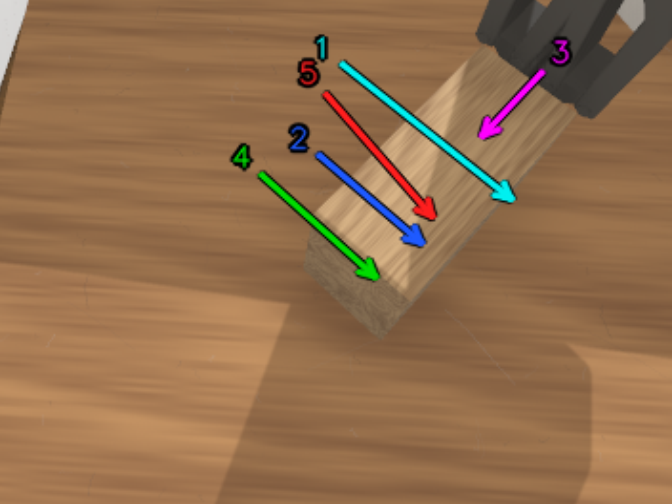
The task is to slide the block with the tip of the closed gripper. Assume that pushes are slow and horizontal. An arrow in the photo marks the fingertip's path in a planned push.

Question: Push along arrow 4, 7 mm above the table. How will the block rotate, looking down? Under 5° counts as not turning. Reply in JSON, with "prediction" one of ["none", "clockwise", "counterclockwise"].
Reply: {"prediction": "counterclockwise"}
